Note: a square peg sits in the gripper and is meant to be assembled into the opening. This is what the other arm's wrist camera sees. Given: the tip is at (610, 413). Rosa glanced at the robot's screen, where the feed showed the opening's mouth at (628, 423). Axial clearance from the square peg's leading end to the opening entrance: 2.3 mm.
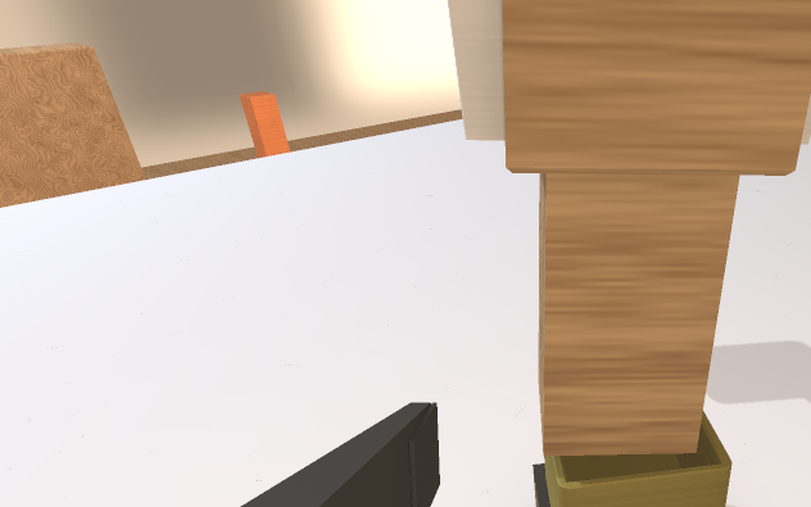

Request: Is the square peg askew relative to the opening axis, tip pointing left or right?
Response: left
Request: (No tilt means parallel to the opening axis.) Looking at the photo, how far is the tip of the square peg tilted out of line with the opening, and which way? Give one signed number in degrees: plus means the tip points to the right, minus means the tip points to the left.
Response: -2.9°
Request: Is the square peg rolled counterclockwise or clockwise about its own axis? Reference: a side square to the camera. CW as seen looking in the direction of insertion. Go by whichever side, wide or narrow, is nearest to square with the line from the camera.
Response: counterclockwise
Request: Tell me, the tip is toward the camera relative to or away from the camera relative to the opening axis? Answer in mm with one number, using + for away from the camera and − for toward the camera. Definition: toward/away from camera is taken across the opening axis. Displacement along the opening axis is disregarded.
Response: 1
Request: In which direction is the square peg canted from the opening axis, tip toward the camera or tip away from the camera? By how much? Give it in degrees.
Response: toward, 4.5 degrees
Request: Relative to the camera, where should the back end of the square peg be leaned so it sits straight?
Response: Toward the camera
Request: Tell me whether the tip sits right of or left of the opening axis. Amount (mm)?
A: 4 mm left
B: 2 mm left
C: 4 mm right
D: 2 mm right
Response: A
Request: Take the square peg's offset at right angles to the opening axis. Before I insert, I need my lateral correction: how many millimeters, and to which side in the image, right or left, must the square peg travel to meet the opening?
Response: 4 mm, right
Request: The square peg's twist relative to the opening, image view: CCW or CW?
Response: CW
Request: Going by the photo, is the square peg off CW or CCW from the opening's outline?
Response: It's off 4.1° CW.
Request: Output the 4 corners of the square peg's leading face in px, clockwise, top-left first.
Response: (538, 380), (664, 379), (696, 453), (543, 456)
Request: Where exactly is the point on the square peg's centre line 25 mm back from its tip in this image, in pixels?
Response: (617, 315)
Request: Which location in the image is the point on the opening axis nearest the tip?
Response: (628, 415)
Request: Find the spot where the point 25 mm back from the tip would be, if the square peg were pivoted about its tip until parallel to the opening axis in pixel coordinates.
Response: (611, 319)
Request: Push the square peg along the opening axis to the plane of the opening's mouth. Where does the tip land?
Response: (610, 421)
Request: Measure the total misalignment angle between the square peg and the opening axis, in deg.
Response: 5.4 degrees
